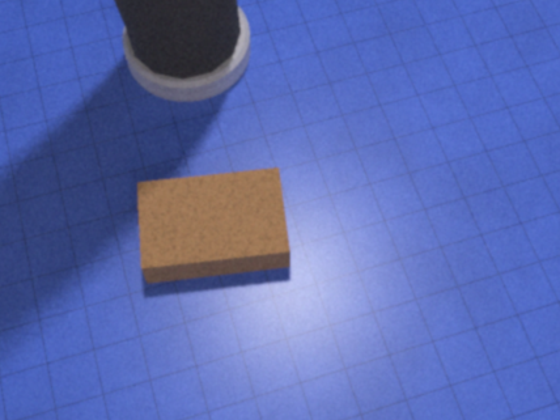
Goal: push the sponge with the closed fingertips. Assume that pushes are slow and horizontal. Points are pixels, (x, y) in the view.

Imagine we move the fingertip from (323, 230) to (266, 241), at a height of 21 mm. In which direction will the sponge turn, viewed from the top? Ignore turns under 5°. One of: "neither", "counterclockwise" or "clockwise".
clockwise
